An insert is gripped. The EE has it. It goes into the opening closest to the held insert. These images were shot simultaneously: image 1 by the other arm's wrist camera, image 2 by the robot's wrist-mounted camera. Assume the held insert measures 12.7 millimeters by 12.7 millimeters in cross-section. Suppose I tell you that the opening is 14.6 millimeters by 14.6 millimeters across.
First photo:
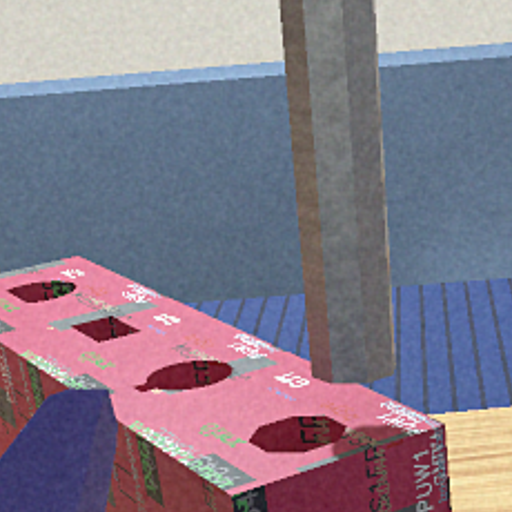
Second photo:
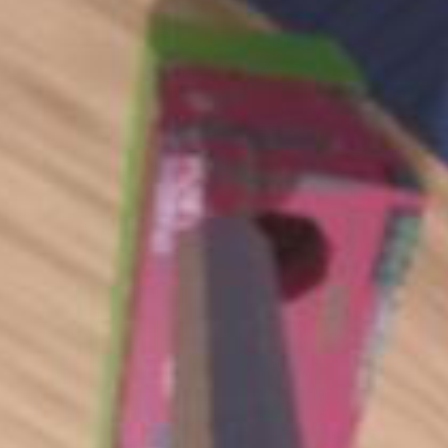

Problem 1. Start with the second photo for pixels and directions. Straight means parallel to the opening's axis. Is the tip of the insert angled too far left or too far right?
Too far right
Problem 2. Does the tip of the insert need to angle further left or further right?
Further left
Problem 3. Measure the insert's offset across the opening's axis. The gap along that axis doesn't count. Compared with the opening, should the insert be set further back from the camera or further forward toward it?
Further back
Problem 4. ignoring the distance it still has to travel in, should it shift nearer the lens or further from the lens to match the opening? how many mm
further from the lens, 6 mm
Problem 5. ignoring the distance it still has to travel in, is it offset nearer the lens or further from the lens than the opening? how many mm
nearer the lens, 6 mm
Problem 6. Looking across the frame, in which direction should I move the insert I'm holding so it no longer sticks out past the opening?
To the right.
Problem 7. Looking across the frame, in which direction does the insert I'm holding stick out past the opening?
To the left.
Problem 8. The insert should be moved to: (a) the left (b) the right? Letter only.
b
